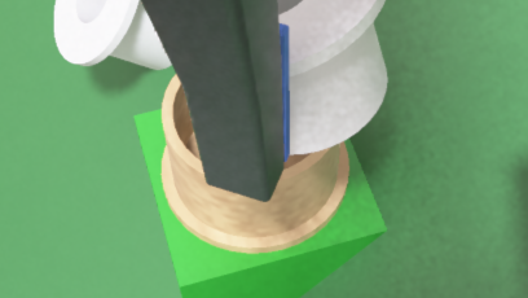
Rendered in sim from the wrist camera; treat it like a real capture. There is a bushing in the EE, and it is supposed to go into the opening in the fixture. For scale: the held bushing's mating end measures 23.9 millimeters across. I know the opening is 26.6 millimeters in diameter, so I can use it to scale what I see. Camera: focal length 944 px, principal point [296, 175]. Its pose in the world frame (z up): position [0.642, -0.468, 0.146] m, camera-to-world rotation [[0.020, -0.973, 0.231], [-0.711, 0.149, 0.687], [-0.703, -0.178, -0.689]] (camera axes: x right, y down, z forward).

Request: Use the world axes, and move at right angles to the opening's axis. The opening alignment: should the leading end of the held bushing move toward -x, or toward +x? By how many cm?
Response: +x, 0.7 cm
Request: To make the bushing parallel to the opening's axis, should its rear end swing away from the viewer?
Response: No
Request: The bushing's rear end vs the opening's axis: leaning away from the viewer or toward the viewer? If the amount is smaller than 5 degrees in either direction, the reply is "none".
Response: Away
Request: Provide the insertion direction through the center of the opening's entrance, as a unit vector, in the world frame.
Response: [-0.33, 0.66, -0.67]
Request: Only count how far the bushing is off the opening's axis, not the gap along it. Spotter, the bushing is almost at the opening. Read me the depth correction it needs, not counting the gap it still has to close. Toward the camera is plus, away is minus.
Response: -8 mm
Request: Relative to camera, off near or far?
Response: Near
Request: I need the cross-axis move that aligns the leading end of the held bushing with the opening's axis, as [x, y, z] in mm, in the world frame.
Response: [7.5, 8.3, 4.6]
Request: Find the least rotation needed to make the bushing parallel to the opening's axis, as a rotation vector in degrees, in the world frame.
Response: [15, 0, -8]
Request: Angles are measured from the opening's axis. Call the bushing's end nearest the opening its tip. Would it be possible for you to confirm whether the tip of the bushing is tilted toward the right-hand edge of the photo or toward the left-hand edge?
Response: It is tilted toward the right-hand edge.
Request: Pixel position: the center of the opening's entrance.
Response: [252, 108]
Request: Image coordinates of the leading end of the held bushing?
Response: [308, 91]
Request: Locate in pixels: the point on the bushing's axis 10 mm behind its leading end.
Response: [290, 43]
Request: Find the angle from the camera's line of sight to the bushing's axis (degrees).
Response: 45 degrees
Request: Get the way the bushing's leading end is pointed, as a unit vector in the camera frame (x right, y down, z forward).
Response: [0.26, 0.60, 0.76]
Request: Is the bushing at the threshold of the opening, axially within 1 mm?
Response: No
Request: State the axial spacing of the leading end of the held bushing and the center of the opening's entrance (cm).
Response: 1.5 cm
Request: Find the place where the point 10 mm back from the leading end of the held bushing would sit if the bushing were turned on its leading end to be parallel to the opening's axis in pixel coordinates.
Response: [309, 47]
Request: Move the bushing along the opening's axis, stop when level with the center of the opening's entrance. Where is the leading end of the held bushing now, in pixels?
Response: [306, 148]
